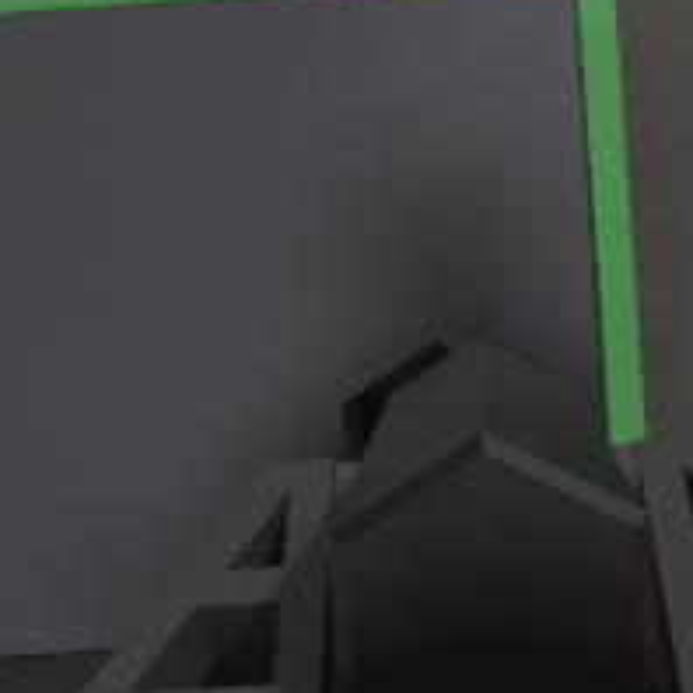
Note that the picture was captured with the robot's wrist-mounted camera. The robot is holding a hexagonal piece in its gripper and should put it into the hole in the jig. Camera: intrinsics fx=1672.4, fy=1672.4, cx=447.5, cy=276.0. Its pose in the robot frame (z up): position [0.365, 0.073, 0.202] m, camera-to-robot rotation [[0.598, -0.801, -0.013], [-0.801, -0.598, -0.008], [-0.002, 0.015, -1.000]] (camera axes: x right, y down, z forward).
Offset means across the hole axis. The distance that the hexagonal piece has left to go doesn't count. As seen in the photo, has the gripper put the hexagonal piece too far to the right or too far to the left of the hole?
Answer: It has put it too far to the right.

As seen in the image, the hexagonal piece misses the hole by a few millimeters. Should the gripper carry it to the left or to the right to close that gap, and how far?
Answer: To the left, 3.7 mm

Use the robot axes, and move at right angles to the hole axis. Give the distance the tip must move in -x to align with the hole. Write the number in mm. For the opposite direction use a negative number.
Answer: 4.0

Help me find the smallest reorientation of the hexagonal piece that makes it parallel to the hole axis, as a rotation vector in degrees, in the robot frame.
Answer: [0, 1, 0]

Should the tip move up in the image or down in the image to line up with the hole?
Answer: down

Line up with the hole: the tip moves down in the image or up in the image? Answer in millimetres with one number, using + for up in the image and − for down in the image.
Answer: -2.3

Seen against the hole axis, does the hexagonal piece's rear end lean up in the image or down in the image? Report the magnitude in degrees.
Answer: 0.9 degrees down

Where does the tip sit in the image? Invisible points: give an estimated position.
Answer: (482, 438)

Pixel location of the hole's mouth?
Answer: (443, 453)

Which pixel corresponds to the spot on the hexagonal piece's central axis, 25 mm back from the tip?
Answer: (485, 480)

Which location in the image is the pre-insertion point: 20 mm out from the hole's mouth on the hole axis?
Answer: (442, 482)

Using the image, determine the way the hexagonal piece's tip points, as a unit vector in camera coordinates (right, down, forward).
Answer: [0.01, -0.03, 1.00]

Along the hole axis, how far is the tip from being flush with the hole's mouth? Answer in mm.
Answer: Hard to tell from nearly end-on: roughly 0 to 12 mm. A look from the side would help.

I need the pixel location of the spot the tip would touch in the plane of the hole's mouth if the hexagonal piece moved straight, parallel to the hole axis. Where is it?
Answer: (481, 429)
